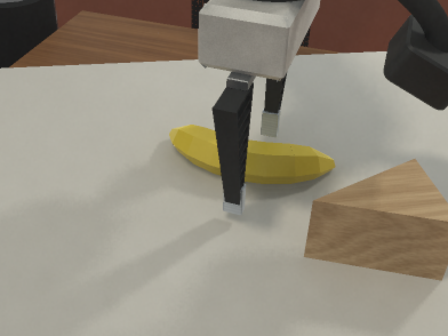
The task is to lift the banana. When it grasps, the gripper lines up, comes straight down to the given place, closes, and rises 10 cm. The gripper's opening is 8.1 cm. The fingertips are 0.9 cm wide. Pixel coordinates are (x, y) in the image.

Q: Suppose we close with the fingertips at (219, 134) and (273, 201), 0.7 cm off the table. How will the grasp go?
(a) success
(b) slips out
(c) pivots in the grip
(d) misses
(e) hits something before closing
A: a
